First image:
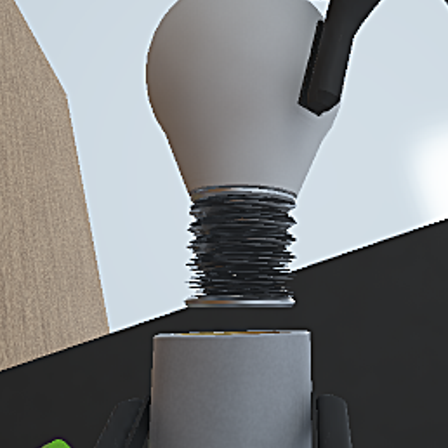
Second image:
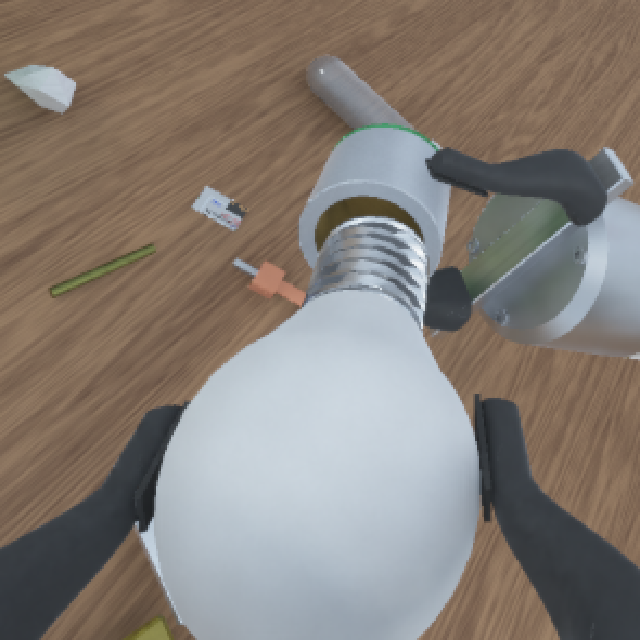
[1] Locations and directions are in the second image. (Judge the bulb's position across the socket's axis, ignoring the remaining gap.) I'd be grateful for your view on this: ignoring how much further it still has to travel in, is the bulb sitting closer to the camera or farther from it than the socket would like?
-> closer
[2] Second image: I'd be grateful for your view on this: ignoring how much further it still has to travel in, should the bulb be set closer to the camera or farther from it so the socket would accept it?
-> farther
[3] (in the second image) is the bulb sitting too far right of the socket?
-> yes
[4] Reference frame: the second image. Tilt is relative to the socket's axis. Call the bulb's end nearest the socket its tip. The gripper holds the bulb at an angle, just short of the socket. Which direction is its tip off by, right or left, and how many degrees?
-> Left, 2 degrees
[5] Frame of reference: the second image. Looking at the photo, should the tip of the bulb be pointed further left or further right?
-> It should be pointed further right.
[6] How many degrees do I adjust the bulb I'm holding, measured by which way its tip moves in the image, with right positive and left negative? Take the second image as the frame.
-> 2°
